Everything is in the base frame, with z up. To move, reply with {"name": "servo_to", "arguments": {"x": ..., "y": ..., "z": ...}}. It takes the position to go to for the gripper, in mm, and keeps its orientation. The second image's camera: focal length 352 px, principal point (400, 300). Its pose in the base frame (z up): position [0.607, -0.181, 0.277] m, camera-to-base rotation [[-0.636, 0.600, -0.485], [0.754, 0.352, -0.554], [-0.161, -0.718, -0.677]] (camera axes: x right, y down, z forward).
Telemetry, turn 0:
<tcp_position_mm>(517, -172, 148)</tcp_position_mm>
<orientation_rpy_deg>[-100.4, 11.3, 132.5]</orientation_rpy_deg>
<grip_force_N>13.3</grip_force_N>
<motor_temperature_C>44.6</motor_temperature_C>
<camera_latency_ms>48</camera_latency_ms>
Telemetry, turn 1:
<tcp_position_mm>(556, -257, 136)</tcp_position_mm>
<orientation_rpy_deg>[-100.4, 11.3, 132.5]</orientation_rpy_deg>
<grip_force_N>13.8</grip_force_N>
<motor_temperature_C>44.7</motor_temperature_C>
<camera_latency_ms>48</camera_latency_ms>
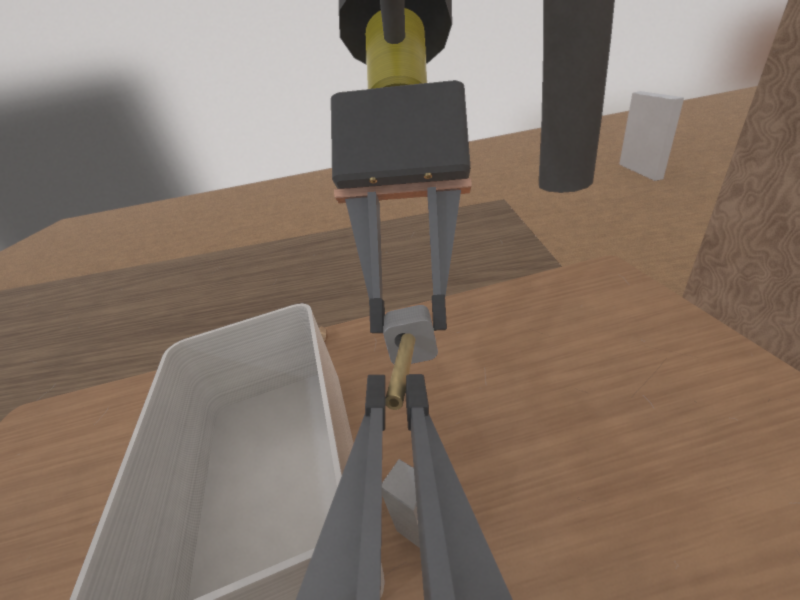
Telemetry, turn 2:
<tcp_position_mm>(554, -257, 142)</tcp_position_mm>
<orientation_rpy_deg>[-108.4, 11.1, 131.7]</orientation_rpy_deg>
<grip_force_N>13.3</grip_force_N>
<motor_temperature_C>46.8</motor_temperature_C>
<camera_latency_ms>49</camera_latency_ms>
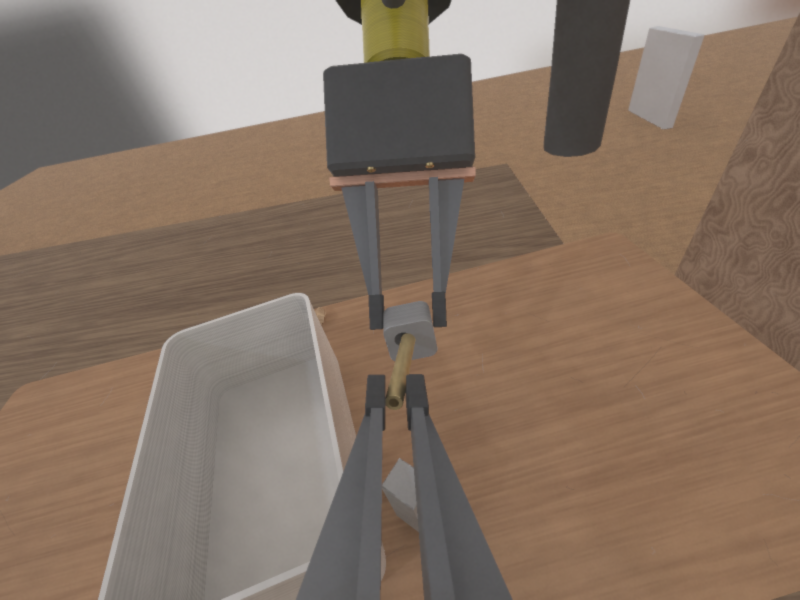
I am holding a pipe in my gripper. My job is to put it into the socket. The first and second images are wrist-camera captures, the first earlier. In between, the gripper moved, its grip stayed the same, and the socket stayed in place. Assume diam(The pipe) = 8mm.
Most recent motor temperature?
46.8 C
